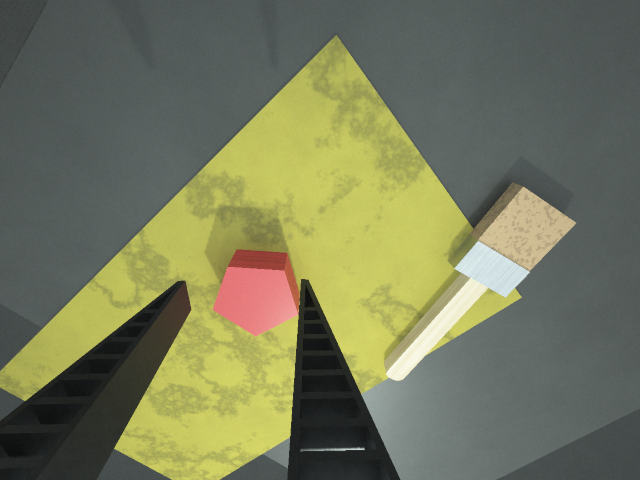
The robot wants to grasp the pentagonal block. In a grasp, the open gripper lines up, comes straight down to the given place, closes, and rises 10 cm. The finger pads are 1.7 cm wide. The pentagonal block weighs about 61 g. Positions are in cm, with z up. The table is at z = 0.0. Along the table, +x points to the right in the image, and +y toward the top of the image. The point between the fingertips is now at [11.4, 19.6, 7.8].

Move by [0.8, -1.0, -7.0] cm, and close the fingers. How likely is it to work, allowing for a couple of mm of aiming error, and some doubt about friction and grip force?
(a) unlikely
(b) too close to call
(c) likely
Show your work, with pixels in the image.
Open fingertips: [237, 251] and [315, 250]
Their height above the table: 0.8 cm
Way in: a finger hits the pentagonal block at [227, 266].
Answer: a
